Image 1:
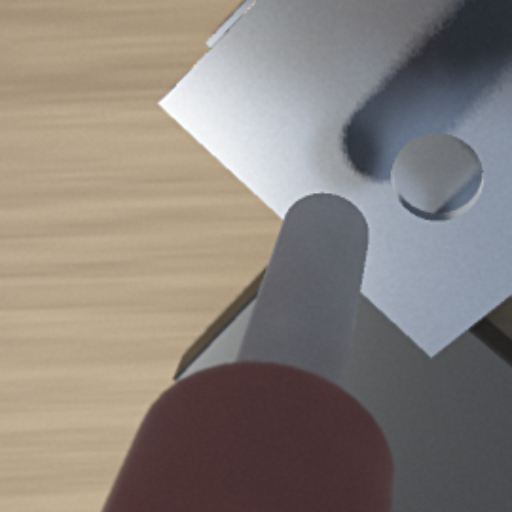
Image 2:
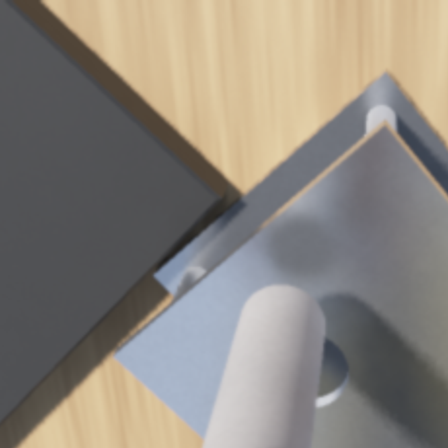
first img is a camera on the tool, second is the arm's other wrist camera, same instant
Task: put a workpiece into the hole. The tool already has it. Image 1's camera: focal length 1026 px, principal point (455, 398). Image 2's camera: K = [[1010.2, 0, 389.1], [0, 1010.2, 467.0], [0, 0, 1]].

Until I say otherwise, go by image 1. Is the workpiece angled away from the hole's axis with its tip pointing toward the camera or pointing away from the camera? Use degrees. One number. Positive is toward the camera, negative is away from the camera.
0

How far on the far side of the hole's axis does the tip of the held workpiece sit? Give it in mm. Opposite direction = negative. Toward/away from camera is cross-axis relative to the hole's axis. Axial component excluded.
4.7

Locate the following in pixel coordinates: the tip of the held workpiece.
(325, 234)

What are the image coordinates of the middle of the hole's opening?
(437, 178)

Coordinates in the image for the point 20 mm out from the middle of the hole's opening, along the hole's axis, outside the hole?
(435, 236)

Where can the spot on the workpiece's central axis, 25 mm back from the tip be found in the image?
(302, 326)

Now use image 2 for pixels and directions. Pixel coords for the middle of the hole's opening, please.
(306, 371)

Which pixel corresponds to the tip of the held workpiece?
(283, 324)

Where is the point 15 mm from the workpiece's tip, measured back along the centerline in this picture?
(272, 377)

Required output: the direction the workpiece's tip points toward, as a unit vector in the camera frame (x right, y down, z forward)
[0.00, -0.55, 0.84]

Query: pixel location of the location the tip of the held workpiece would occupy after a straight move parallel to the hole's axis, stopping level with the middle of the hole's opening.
(291, 283)

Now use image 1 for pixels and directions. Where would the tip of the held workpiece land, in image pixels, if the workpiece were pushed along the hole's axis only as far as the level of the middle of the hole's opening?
(336, 192)
